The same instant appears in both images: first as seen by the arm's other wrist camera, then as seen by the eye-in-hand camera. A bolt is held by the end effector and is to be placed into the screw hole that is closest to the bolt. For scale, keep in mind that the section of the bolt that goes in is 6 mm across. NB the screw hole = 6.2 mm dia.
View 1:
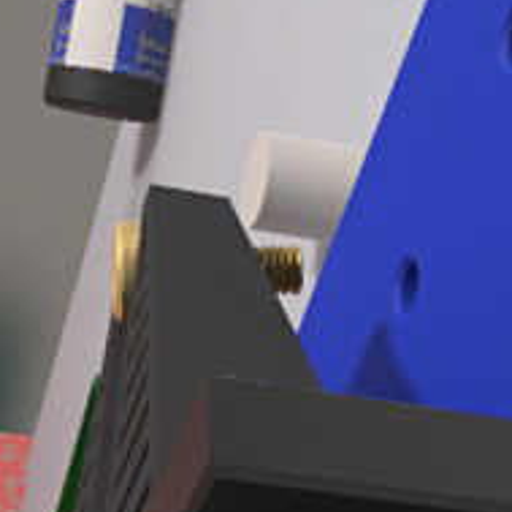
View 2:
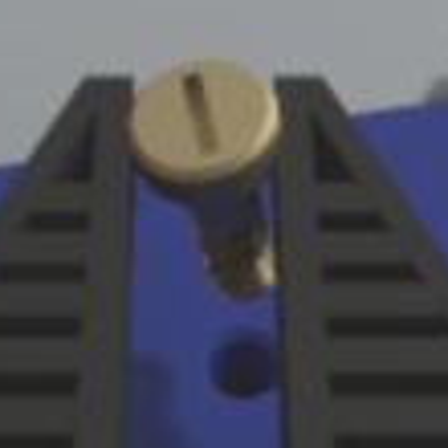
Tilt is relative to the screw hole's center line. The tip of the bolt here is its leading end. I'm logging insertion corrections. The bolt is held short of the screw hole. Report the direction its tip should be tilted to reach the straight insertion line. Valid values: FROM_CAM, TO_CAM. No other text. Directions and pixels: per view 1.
FROM_CAM
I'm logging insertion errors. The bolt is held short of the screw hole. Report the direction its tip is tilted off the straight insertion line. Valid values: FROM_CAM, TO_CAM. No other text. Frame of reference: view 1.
TO_CAM
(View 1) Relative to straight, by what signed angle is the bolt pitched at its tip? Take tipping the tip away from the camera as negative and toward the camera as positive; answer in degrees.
+5°
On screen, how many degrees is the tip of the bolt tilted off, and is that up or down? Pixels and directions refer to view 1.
10°, up
